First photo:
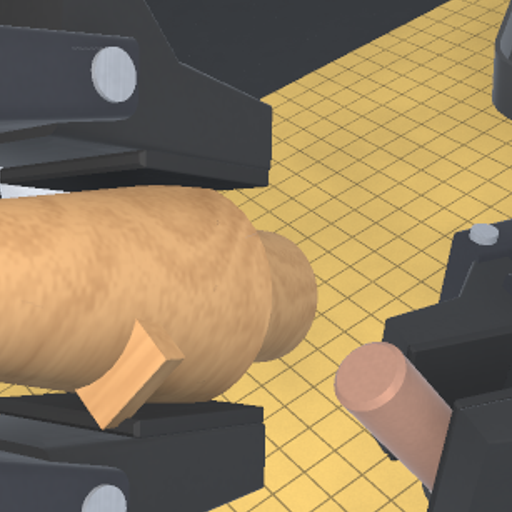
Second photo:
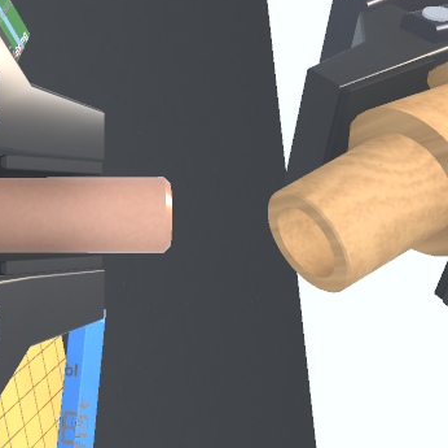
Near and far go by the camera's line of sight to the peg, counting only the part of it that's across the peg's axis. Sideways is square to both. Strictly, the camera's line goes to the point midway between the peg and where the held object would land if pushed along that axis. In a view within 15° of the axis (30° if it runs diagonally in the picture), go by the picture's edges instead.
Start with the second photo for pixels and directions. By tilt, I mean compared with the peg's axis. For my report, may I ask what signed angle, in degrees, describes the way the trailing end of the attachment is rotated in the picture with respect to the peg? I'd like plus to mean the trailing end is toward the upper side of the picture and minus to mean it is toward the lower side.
+27.5°
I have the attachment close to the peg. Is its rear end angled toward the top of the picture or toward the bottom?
Top
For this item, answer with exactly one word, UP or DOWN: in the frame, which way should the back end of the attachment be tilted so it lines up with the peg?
DOWN
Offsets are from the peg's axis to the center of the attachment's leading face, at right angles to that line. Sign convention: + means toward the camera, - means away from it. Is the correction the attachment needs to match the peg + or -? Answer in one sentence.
The correction is +.
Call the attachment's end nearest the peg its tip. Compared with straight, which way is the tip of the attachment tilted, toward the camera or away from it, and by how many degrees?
Toward the camera, 18.2°
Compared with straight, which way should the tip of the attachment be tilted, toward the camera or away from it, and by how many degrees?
Away from the camera, 18.2°
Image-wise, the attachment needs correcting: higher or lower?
Higher
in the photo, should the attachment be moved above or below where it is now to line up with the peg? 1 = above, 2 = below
1
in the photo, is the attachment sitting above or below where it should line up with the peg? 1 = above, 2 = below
2
